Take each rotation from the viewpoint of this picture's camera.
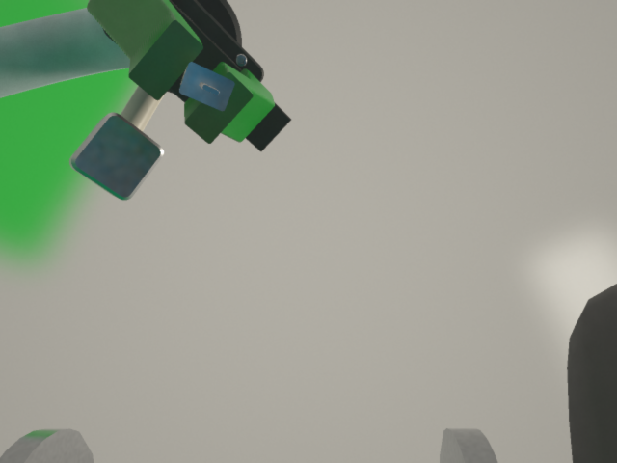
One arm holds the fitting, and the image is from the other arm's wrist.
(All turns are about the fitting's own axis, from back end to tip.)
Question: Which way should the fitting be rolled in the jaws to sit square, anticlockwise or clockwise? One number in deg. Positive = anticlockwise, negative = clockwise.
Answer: -19
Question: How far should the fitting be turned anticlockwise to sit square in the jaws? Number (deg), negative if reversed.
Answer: -19
